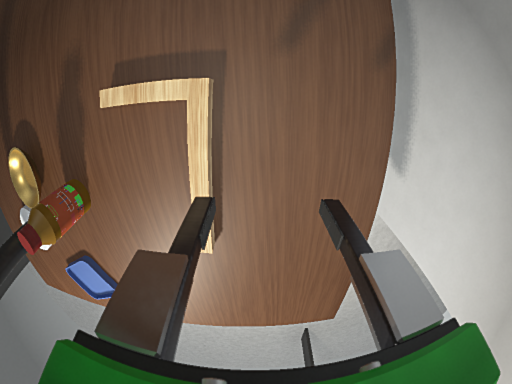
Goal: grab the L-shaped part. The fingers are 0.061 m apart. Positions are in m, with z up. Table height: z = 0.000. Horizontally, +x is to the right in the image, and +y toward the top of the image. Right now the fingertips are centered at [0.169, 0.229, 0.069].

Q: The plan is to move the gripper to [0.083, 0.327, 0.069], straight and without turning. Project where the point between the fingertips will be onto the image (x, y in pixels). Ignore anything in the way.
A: [112, 46]

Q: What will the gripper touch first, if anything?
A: Nothing

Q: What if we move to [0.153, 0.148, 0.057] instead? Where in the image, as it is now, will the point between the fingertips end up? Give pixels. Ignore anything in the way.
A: [246, 278]

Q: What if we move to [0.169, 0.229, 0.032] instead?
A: [265, 179]

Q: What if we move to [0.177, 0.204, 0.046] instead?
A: [276, 218]

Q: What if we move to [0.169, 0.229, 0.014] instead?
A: [264, 170]

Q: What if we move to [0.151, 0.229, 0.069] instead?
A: [238, 205]

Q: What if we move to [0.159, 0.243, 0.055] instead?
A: [252, 172]

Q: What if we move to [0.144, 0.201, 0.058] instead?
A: [231, 231]

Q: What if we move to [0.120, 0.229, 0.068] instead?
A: [186, 203]
